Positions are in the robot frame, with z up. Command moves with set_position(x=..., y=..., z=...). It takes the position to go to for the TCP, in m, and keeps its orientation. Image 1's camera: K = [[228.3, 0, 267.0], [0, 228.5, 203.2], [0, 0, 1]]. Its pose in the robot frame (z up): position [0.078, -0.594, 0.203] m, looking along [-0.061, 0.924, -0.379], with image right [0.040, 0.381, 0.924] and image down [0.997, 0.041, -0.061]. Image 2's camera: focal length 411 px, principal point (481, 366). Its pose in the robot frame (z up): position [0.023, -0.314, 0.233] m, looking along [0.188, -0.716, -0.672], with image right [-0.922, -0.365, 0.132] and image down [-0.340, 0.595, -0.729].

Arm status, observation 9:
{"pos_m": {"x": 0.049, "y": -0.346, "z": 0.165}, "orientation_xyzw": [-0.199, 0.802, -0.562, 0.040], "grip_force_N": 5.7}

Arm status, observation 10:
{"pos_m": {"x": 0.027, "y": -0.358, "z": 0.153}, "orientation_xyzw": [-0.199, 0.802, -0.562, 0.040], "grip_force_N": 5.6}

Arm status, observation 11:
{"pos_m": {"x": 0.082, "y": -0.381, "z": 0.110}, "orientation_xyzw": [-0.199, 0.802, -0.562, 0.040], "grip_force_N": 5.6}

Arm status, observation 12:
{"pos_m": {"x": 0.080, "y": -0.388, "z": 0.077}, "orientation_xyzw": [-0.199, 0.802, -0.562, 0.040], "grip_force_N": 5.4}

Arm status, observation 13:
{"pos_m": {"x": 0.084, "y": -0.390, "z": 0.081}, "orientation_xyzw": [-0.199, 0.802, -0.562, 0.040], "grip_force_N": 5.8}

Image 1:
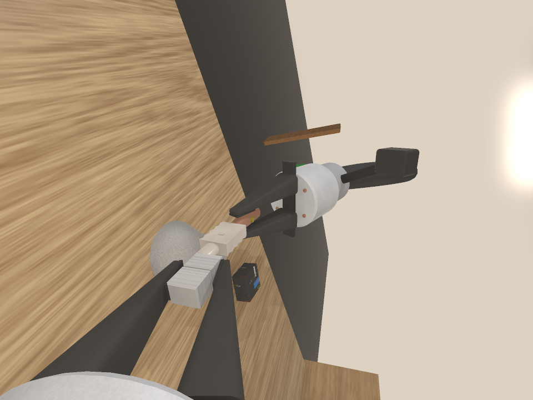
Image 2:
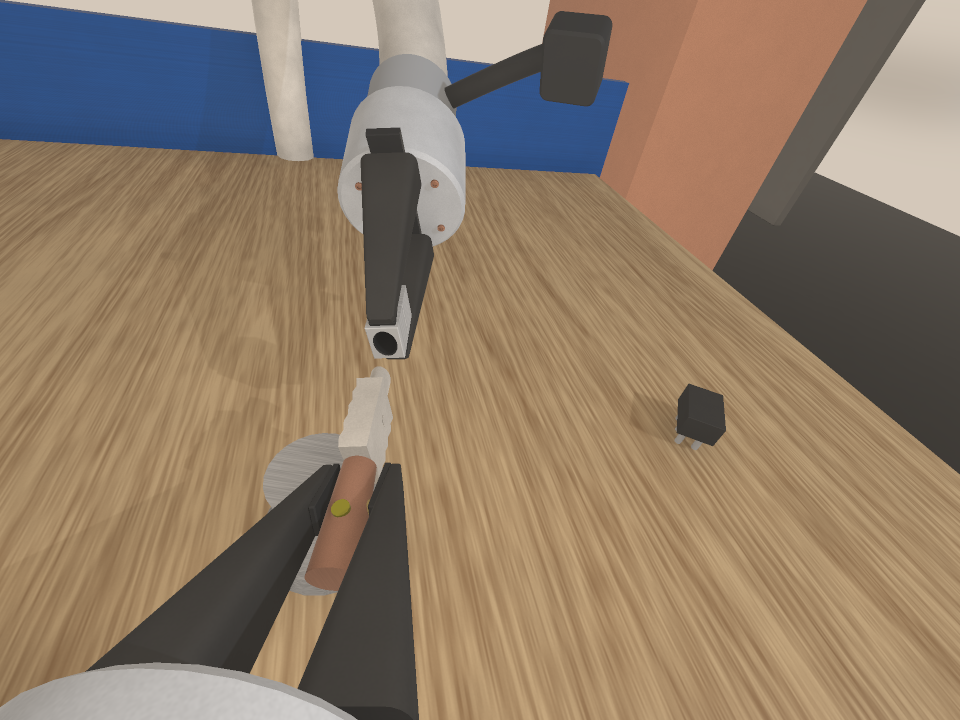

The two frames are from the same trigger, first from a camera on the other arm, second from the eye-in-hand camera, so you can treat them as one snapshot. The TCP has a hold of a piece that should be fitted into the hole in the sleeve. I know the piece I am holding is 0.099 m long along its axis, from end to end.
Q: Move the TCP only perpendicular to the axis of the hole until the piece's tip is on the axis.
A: set_position(x=0.082, y=-0.389, z=0.095)
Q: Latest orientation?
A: [-0.199, 0.802, -0.562, 0.040]
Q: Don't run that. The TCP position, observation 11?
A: {"x": 0.082, "y": -0.381, "z": 0.110}
